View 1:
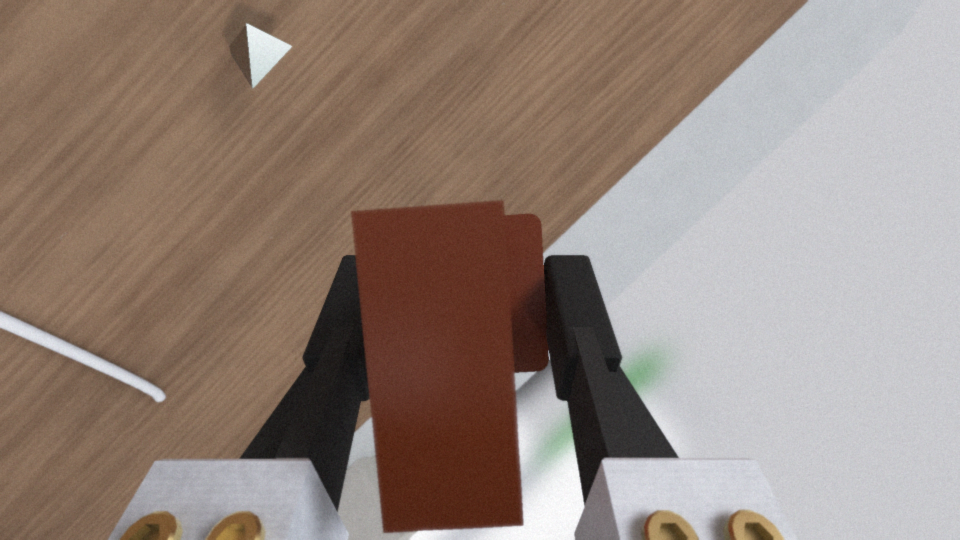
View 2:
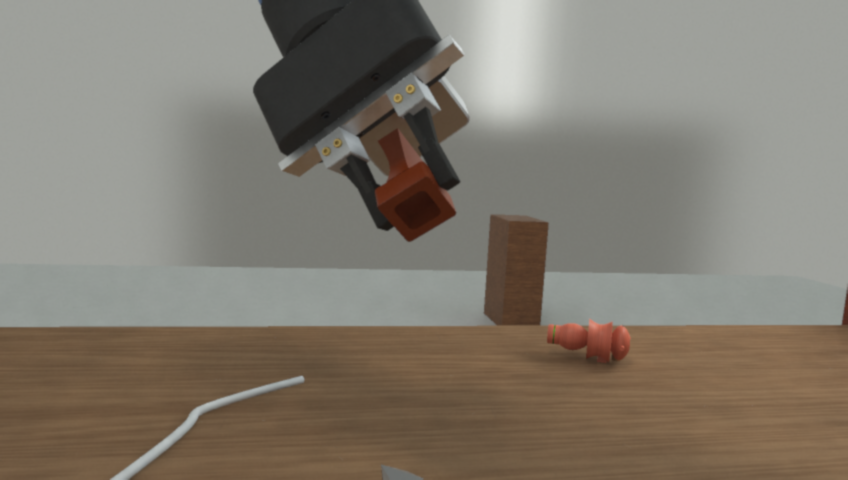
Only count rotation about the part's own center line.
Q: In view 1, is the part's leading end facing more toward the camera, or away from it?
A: away
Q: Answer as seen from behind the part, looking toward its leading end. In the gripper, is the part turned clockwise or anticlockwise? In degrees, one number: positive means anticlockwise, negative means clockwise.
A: 4
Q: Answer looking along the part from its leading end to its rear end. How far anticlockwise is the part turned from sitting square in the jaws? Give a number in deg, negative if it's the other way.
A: -4
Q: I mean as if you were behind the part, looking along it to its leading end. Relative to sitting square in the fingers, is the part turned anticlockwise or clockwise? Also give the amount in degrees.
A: anticlockwise, 4°
